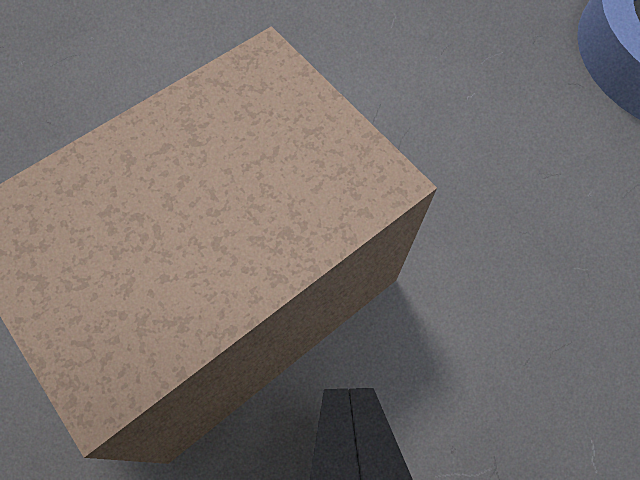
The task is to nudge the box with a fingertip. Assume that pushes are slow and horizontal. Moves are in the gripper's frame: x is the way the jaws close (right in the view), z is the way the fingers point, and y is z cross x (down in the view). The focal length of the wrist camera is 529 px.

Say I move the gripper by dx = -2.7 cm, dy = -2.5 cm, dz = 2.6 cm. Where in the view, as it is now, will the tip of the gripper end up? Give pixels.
(246, 275)

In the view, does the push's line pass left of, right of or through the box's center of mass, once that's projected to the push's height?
Through it

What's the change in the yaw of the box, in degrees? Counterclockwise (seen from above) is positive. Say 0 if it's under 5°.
0
